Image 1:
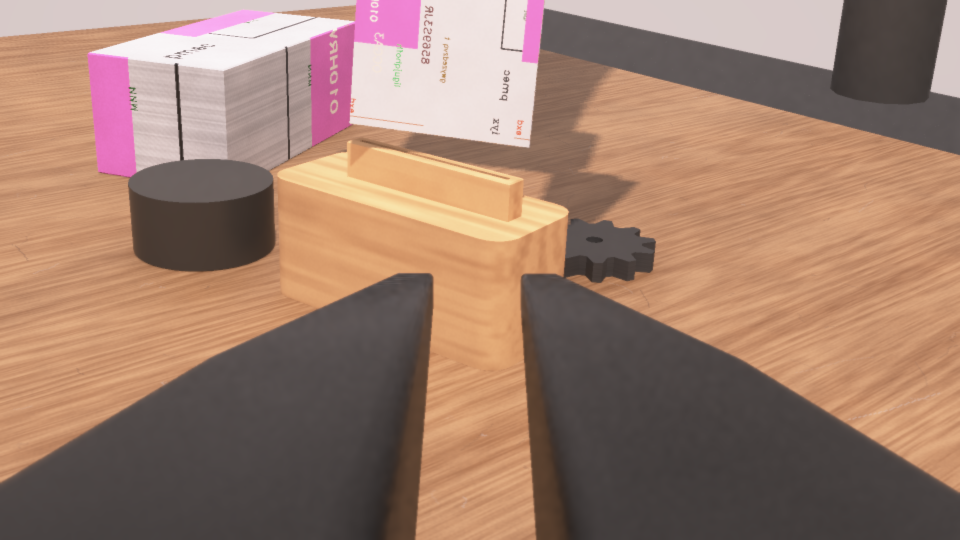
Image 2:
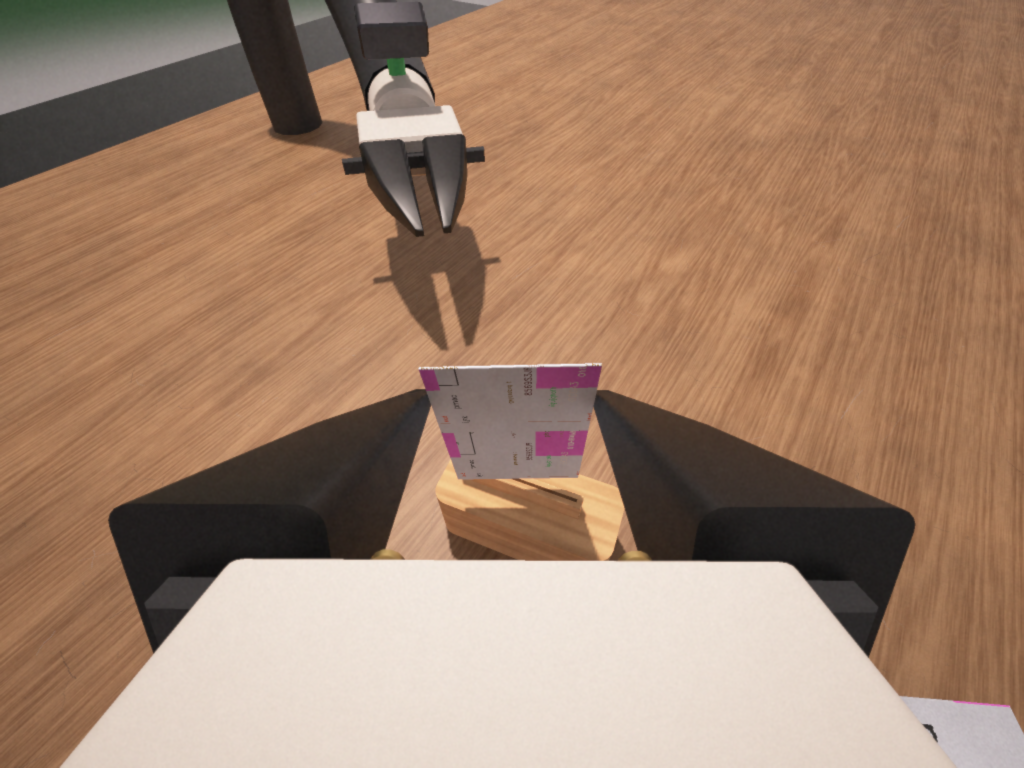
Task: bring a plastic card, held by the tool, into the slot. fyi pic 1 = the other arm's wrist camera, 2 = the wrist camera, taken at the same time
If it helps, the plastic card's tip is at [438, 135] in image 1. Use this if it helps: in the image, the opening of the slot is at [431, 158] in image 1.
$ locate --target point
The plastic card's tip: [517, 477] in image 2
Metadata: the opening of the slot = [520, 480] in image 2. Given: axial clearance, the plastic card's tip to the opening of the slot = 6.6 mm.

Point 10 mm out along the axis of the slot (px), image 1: [432, 125]
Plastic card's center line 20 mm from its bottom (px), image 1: [443, 66]
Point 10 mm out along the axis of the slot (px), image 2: [520, 470]
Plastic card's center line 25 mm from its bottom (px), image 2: [516, 454]
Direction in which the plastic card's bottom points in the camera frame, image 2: [0.04, 0.55, 0.83]
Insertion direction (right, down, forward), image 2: [0.01, 0.63, 0.78]
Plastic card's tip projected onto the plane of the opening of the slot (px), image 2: [517, 484]
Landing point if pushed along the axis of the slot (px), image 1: [437, 157]
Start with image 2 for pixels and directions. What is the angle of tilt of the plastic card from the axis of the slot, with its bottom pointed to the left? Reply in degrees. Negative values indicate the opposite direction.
-1
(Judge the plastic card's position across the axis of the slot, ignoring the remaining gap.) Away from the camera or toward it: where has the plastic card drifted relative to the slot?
Toward it
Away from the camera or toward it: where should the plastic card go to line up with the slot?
Away from it
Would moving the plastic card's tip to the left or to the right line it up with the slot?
Right
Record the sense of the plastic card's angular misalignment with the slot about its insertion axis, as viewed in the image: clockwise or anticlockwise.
anticlockwise
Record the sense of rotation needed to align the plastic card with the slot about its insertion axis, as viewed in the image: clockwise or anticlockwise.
clockwise
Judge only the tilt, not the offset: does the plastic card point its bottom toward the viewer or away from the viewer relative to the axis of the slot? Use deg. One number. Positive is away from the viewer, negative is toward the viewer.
5
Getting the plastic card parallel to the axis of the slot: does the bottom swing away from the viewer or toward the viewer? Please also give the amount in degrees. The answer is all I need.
Toward, 5°
